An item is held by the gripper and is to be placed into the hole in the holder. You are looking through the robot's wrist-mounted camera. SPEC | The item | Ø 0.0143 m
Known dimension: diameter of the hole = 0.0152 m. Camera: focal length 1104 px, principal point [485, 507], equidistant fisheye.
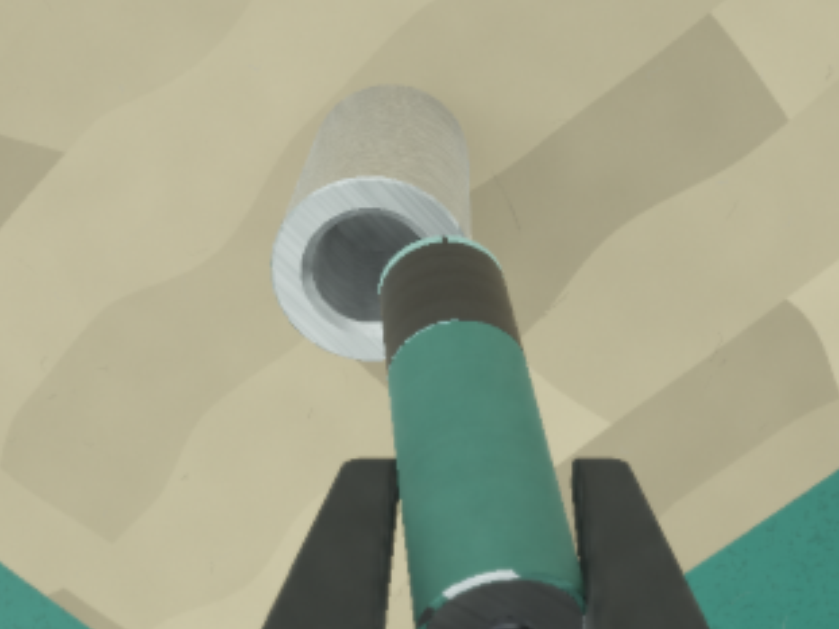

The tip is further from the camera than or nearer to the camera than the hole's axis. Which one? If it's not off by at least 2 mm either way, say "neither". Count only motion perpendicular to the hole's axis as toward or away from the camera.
Nearer

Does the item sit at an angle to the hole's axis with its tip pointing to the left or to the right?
Left

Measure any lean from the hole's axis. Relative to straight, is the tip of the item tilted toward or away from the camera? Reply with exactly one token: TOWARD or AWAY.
TOWARD

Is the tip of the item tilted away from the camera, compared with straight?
No
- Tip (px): [441, 287]
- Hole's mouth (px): [370, 273]
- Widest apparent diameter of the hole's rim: 120 px
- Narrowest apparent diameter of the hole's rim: 109 px
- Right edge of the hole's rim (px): [430, 279]
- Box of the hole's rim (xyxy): [311, 217, 430, 327]
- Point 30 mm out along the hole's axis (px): [351, 391]
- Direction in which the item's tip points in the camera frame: [-0.13, -0.70, 0.70]
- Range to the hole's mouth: 14.0 cm
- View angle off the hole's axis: 24°
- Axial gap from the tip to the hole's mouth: 13.3 mm
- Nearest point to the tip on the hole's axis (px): [362, 319]
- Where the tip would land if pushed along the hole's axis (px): [442, 243]
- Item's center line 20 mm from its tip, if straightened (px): [439, 372]
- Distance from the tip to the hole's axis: 9.9 mm
